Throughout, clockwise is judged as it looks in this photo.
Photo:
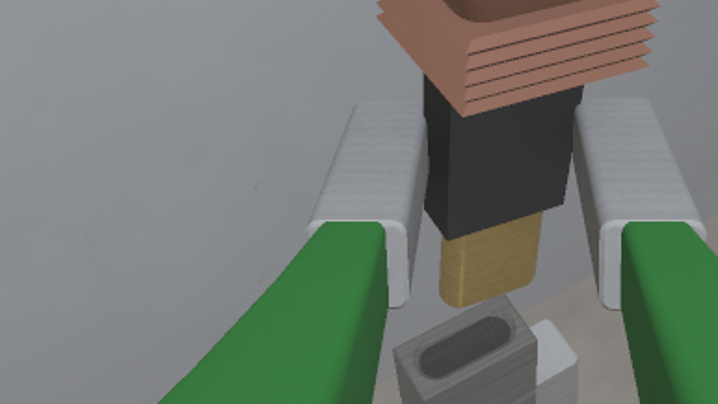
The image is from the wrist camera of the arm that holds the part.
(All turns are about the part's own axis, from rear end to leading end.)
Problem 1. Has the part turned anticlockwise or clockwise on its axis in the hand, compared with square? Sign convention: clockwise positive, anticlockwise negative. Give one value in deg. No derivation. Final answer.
-29

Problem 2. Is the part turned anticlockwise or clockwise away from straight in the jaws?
anticlockwise

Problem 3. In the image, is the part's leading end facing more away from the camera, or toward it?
away
